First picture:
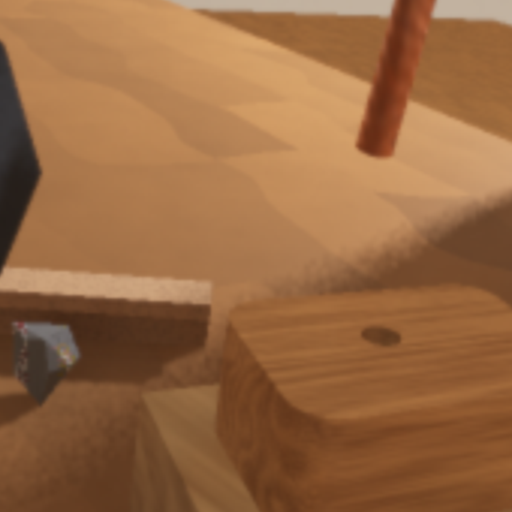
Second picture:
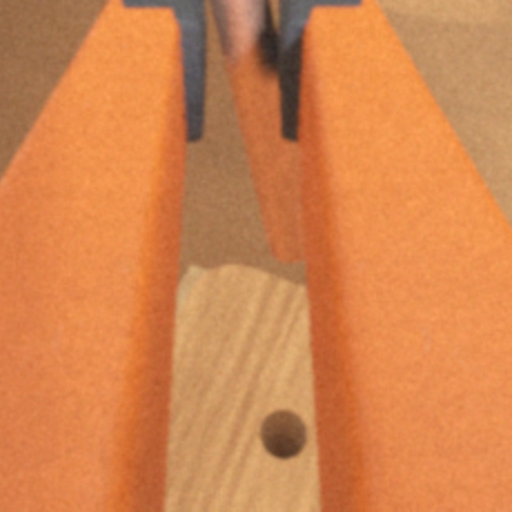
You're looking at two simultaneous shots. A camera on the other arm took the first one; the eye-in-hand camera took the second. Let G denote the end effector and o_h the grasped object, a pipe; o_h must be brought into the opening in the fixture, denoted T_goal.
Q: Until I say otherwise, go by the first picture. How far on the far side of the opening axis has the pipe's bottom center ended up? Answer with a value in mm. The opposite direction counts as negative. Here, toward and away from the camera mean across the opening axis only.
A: -8.8
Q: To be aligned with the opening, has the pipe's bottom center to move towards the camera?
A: No
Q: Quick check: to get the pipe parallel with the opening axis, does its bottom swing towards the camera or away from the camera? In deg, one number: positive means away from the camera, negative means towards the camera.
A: -7
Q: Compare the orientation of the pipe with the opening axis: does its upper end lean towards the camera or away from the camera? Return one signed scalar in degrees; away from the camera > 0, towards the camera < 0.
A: -7
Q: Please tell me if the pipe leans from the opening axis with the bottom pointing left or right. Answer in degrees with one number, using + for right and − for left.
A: -7
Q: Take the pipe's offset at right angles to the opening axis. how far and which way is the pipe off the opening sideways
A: 7.3 mm left
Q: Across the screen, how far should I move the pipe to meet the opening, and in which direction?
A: 7.3 mm to the right
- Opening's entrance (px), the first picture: [381, 336]
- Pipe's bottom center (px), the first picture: [374, 149]
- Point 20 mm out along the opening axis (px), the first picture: [394, 251]
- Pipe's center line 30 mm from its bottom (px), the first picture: [412, 11]
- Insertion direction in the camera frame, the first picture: [-0.15, 0.97, 0.20]
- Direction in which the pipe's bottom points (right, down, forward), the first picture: [-0.26, 0.92, 0.31]
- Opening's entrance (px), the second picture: [283, 433]
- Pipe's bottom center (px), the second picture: [291, 242]
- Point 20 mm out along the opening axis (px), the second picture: [287, 381]
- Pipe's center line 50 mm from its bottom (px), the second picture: [243, 15]
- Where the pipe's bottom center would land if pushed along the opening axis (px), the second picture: [283, 374]
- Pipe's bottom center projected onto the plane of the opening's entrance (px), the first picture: [345, 349]
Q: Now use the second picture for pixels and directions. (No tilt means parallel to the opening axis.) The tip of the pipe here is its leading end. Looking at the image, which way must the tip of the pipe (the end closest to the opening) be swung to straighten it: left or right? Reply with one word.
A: left
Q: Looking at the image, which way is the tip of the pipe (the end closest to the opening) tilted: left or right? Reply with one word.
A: right
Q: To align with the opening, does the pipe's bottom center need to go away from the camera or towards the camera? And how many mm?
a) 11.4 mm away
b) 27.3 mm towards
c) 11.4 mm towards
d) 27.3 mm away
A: c
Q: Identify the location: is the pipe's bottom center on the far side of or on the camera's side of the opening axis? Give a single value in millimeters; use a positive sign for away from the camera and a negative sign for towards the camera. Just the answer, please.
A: 11.4
